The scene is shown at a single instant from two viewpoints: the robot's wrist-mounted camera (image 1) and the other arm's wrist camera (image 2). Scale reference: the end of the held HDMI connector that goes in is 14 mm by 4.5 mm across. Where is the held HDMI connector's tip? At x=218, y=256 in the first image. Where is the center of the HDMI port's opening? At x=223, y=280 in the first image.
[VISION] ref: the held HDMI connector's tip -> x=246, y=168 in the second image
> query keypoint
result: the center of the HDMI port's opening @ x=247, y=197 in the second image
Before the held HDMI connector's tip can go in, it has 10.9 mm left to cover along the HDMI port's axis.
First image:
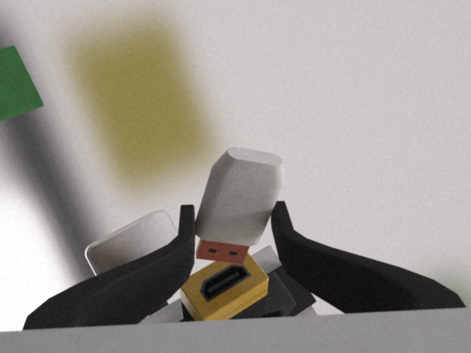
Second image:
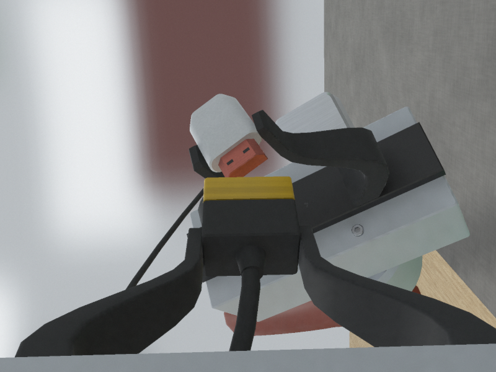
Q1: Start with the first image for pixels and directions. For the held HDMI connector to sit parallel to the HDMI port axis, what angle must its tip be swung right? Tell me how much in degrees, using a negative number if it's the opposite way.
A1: 15

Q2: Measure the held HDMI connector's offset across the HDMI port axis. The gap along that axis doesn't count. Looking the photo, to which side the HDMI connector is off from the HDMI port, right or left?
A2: Left

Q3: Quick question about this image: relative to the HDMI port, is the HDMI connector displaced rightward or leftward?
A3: It's displaced leftward.

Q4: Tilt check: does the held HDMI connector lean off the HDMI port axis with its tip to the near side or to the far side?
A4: Near side

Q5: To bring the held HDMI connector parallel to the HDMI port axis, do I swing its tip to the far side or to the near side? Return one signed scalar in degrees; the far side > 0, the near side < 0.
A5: 11

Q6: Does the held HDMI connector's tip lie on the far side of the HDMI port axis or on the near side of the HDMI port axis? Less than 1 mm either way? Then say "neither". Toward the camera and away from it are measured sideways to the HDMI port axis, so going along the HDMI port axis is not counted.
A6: Far side

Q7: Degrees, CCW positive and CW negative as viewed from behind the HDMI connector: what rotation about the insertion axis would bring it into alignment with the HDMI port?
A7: 31°

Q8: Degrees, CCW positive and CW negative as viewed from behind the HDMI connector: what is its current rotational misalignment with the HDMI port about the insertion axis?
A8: -31°
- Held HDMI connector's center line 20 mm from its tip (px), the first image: x=236, y=206
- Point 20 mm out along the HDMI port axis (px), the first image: x=223, y=244
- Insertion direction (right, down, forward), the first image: [-0.01, 0.66, 0.76]
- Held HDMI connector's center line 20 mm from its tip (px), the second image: x=225, y=134
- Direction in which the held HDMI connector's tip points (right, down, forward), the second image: [0.36, 0.59, -0.72]
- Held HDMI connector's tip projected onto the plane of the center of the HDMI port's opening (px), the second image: x=247, y=190
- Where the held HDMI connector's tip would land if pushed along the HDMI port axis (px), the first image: x=219, y=275
